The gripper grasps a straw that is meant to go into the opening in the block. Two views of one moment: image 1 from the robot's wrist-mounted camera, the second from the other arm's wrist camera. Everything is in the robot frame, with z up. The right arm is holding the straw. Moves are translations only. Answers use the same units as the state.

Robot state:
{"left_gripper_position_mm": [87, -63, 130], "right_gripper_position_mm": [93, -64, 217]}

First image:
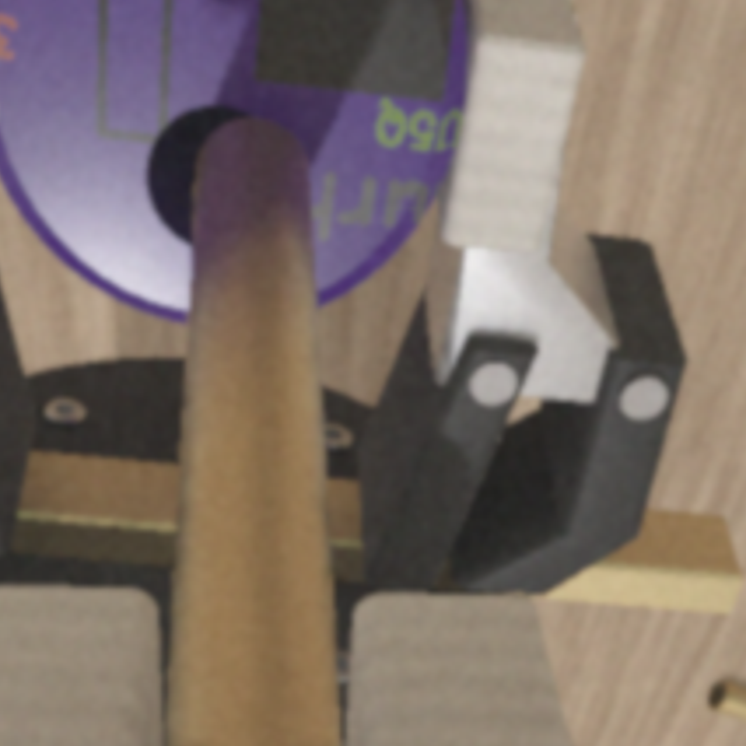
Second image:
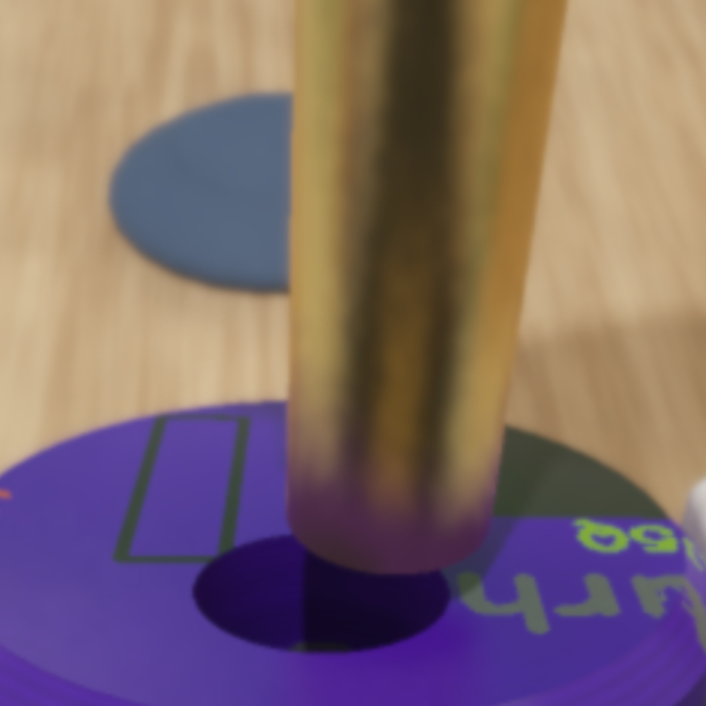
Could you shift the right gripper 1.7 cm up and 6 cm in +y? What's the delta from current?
[0, 60, 17]
